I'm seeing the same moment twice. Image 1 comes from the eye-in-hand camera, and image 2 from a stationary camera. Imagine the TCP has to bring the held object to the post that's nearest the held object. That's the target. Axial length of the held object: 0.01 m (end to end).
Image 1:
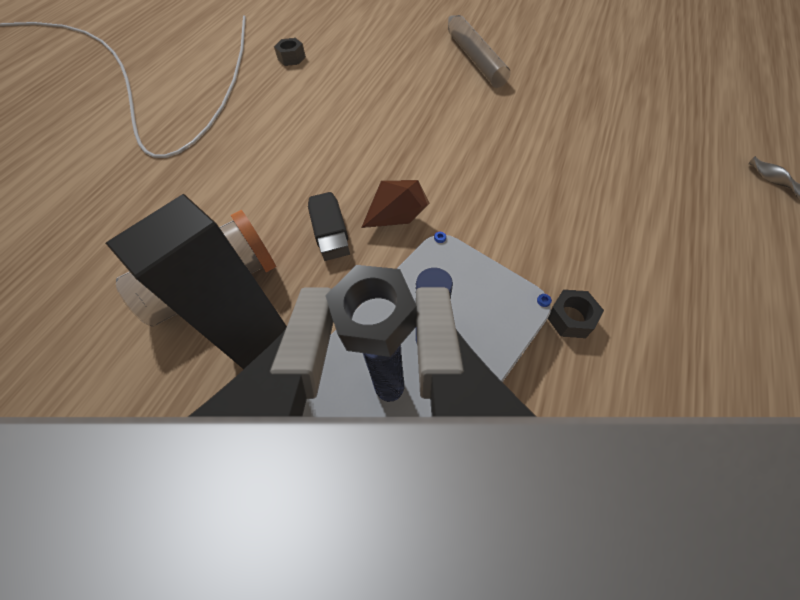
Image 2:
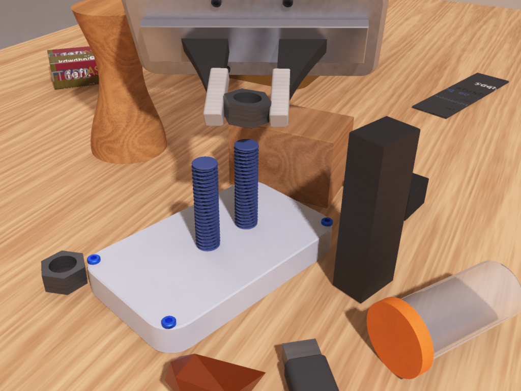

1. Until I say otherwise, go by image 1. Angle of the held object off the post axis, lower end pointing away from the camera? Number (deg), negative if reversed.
-1
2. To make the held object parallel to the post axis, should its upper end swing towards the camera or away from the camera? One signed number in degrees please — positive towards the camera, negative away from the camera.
1
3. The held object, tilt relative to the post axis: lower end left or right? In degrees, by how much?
Right, 3°
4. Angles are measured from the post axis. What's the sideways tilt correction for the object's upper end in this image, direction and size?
Right, 3°
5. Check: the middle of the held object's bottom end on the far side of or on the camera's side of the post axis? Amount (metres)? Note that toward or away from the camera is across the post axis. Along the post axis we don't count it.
Far side, 0.0003 m
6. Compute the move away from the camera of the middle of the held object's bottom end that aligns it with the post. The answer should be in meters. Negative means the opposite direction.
-0.0003
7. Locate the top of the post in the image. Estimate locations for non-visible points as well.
[380, 341]
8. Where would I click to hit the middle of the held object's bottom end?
[376, 319]
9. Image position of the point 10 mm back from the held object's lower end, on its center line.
[370, 300]
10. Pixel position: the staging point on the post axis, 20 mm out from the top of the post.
[373, 308]
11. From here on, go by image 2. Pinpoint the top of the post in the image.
[246, 143]
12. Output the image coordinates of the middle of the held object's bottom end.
[246, 118]
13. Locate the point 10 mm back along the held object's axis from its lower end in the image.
[247, 98]
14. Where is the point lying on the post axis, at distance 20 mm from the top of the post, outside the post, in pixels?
[246, 104]
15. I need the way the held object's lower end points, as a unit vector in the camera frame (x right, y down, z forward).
[-0.07, 0.84, 0.53]
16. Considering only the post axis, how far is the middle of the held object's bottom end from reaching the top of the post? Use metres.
0.0131 m
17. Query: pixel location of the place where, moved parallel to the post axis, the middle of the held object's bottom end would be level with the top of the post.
[246, 144]
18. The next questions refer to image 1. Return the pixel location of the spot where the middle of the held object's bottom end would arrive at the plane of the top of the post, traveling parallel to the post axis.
[380, 340]
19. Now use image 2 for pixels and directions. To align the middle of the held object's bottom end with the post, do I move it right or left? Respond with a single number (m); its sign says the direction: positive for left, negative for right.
0.0000
